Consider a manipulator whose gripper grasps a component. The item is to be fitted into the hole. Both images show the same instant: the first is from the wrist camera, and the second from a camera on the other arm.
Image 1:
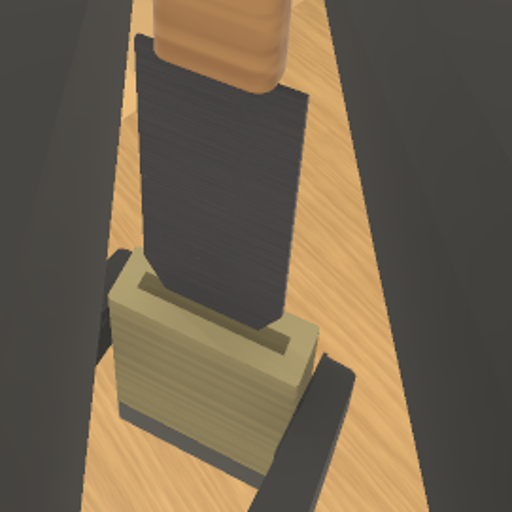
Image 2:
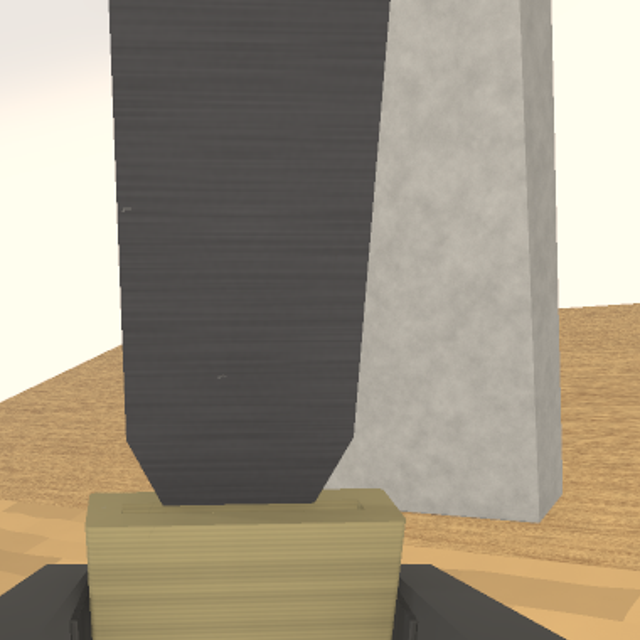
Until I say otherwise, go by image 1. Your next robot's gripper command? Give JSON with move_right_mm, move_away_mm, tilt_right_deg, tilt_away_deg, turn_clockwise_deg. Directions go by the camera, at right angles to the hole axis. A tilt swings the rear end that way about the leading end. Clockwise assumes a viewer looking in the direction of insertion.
{"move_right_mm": 0.2, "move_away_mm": -0.7, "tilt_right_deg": 0, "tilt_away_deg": 0, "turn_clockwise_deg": 0}
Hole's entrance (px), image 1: (212, 312)
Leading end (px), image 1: (211, 307)
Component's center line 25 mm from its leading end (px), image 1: (214, 226)
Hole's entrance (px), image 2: (242, 506)
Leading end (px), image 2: (238, 503)
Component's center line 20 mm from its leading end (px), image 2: (242, 328)
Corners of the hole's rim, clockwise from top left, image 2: (122, 503), (358, 499), (364, 509), (121, 514)
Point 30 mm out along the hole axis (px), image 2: (250, 229)
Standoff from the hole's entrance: 0.2 mm
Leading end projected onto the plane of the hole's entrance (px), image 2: (238, 505)
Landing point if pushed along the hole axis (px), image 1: (211, 308)
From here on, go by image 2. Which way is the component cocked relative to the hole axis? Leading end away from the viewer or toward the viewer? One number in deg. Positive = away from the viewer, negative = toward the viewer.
0
